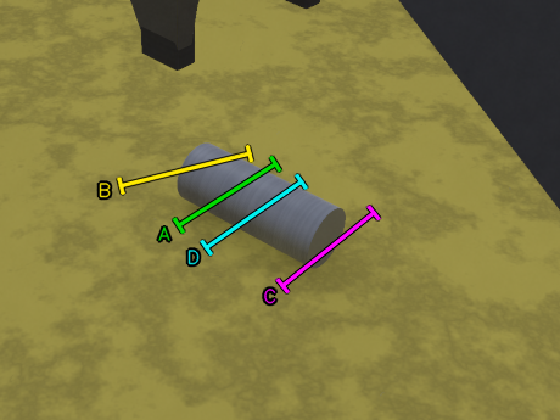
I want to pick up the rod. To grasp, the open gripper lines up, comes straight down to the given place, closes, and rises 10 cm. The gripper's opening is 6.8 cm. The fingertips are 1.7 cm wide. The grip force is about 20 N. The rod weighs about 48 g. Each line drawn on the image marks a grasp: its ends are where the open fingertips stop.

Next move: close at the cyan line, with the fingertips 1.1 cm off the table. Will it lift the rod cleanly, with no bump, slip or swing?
Yes
